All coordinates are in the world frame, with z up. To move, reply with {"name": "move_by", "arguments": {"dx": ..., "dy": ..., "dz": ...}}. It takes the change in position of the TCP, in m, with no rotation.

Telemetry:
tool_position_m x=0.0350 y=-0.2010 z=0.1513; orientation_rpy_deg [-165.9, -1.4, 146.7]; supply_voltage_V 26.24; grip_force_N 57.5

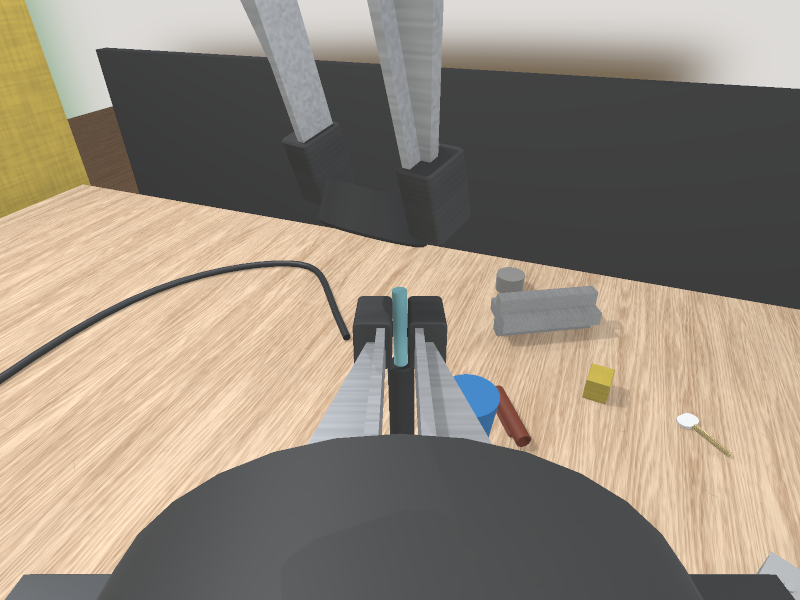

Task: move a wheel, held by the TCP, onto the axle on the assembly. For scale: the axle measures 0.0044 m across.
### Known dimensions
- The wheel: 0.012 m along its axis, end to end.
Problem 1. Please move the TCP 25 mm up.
{"name": "move_by", "arguments": {"dx": 0.0000, "dy": 0.0000, "dz": 0.0250}}
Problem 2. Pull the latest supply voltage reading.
26.24 V
